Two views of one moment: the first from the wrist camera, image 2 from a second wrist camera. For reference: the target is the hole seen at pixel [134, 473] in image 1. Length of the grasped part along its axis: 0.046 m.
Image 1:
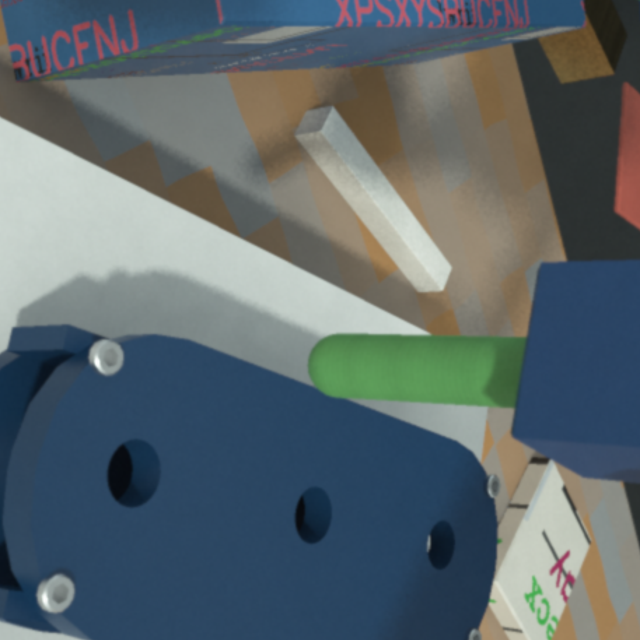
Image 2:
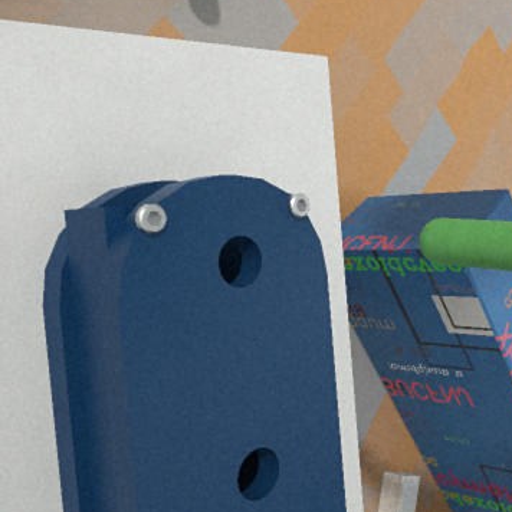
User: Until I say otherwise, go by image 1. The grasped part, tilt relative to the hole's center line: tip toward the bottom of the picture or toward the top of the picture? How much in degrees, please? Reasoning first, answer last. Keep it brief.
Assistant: Tip at [314, 364]
30 mm back along its center line: [589, 375]
If it were straight, that would be at [581, 360]
The difference has a component of 13.6 px toward the bottom of the picture
At about 11.52 px/mm, that's 13.6 / 11.52 = 1.2 mm
Its rear end leans asin(1.2 / 30) = 2° that way, so its tip points toward the top of the picture
Answer: up, 2°
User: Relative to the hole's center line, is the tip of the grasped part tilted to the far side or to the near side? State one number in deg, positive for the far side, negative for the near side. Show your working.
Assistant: Tip at [314, 364]
30 mm back along its center line: [589, 375]
If it were straight, that would be at [581, 360]
The difference has a component of 9.2 px to the far side
At about 5.26 px/mm, that's 9.2 / 5.26 = 1.7 mm
Its rear end leans asin(1.7 / 30) = 3° that way, so its tip points to the near side
Answer: -3
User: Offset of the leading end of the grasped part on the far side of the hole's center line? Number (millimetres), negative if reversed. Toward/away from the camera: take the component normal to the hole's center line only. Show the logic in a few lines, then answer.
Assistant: Image 1: tip at [314, 364], hole at [134, 473]
Image 2: tip at [425, 239], hole at [240, 261]
Let g be the gap along the axis, d the offset away from image 1's camera, and s the offset downward in image 1
s ≈ -12.4 mm
In image 1 it looks 16.7 mm out along the axis: 0.65 g + 0.76 d + 0.06 s = 16.7
In image 2 it looks -3.4 mm across the axis (down is positive): 0.95 d + 0.32 s = -3.4
Solving: g = 26.1 mm, d = 0.6 mm
Answer: 0.6
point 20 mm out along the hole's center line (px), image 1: [261, 482]
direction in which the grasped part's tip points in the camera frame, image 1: [-0.84, -0.02, 0.55]
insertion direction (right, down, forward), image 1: [-0.81, 0.03, 0.59]
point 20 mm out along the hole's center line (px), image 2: [333, 262]
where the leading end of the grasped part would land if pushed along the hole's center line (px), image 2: [302, 241]
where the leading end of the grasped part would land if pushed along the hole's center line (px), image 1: [144, 366]
